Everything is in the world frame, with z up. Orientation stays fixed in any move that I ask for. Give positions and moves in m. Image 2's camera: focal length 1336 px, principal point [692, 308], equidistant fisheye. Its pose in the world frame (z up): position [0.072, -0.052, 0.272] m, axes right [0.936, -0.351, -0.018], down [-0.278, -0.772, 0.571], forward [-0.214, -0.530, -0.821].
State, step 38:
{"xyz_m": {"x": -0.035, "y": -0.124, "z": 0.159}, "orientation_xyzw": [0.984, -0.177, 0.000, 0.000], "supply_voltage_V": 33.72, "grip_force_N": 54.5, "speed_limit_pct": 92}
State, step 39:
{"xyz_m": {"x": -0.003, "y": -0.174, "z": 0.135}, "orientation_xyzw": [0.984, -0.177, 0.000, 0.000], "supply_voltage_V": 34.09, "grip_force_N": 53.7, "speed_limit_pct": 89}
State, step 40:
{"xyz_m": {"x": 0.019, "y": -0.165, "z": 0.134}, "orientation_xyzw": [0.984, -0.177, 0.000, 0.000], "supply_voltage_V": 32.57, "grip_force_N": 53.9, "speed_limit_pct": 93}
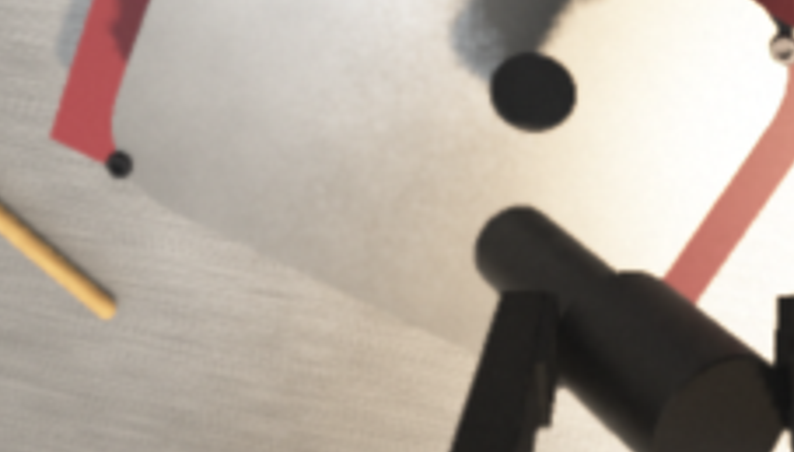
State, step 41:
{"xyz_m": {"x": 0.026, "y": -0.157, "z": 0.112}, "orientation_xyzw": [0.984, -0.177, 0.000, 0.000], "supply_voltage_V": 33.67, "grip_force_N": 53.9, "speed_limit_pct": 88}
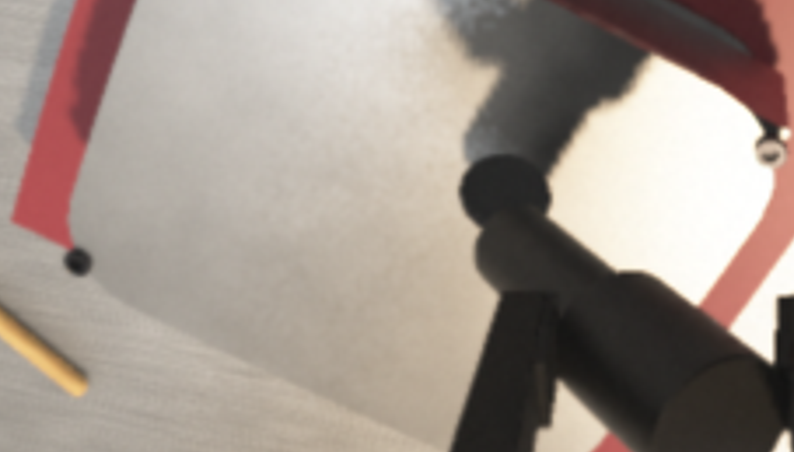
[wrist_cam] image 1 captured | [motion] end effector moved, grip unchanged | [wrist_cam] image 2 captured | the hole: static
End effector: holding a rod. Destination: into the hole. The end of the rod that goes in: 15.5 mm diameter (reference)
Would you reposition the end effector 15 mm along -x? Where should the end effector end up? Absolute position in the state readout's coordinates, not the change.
{"x": 0.011, "y": -0.157, "z": 0.112}
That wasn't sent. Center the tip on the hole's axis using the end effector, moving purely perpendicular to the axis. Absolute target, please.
{"x": 0.023, "y": -0.155, "z": 0.112}
